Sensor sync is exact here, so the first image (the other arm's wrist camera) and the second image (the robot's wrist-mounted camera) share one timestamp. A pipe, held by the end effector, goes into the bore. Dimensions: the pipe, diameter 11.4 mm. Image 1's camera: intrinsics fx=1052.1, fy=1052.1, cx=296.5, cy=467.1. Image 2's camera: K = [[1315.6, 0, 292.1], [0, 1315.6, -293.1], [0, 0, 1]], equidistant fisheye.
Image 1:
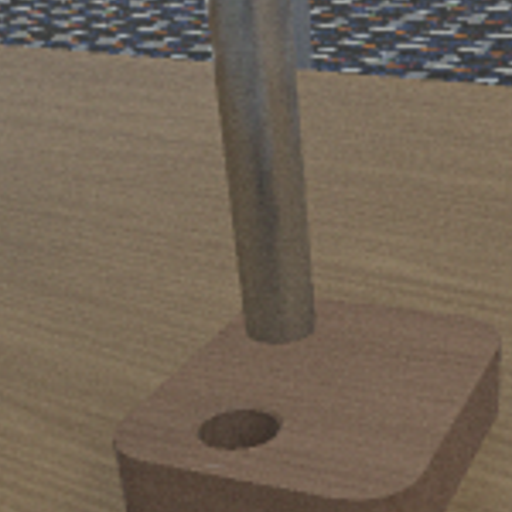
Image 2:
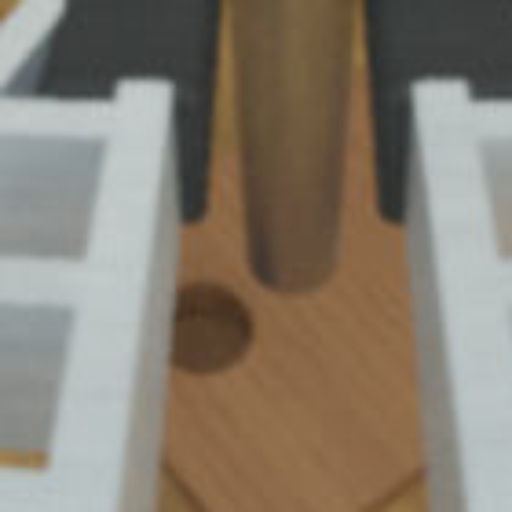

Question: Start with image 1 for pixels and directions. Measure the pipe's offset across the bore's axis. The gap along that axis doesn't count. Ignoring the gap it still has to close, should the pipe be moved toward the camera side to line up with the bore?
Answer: Yes

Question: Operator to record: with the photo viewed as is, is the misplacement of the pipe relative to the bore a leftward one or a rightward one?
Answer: Rightward
